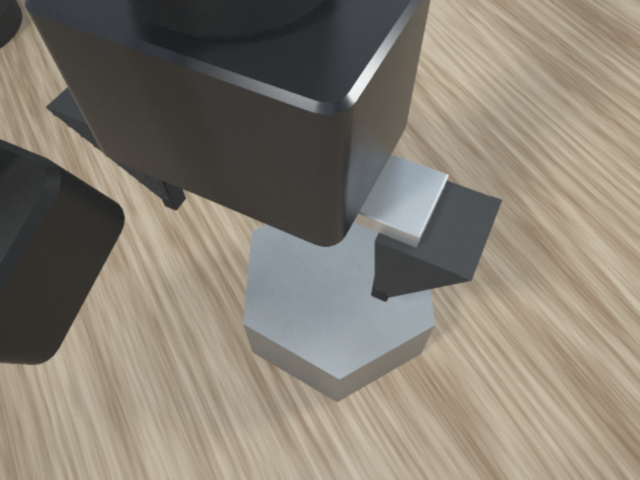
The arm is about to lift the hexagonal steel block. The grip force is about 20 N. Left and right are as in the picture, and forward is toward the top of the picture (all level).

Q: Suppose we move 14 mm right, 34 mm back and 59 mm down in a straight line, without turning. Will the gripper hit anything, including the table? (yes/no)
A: yes
